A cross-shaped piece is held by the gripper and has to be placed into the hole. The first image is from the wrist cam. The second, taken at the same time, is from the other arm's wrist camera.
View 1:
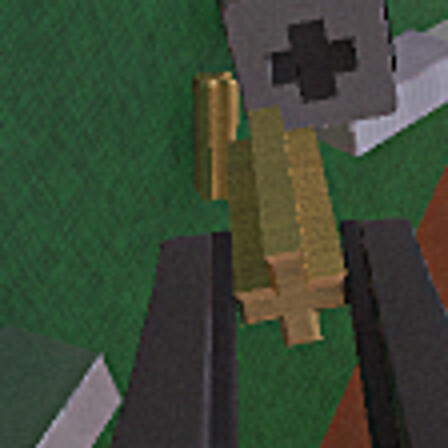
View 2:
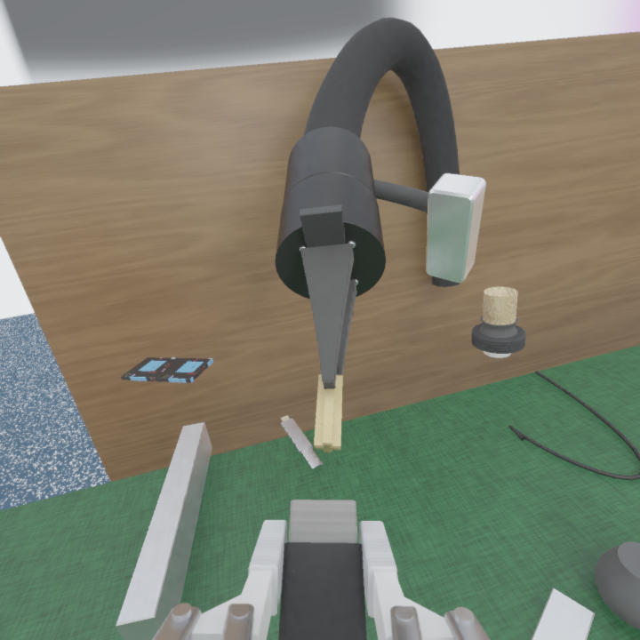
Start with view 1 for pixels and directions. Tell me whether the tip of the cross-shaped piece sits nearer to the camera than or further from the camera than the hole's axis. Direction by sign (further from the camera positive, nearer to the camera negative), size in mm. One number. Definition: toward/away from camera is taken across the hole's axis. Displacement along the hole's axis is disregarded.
-1
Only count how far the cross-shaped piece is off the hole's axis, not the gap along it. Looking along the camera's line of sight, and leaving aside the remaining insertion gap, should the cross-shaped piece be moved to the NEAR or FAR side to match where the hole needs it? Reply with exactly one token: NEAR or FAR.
FAR
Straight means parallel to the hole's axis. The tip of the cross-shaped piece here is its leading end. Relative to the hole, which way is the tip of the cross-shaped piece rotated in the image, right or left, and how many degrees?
Left, 2 degrees
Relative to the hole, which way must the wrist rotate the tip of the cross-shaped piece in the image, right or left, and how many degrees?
Right, 2 degrees
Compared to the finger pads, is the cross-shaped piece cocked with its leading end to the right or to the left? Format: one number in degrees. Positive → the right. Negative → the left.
-2
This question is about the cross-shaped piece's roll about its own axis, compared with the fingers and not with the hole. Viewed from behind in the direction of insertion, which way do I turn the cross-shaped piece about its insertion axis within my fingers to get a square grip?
Clockwise
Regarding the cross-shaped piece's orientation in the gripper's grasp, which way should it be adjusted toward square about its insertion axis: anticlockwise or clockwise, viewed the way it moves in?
Clockwise
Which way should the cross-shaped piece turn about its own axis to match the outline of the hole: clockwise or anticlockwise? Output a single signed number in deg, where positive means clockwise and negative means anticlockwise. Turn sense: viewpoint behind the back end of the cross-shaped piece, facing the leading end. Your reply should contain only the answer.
-1
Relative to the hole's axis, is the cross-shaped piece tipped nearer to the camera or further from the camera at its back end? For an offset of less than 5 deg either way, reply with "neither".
neither
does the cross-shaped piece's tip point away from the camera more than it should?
yes
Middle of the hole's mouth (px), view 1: (312, 62)
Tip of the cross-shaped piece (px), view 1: (271, 145)
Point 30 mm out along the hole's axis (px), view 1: (327, 159)
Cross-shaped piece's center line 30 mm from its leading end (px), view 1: (288, 263)
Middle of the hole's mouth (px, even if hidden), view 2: (323, 506)
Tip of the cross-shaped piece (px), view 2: (327, 448)
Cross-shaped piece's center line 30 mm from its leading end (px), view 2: (330, 389)
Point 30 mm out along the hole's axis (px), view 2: (323, 434)
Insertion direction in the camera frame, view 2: [-0.01, 0.79, -0.62]
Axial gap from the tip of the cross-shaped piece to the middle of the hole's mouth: 26 mm
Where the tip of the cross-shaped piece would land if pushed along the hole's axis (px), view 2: (327, 510)
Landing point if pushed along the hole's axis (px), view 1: (265, 62)
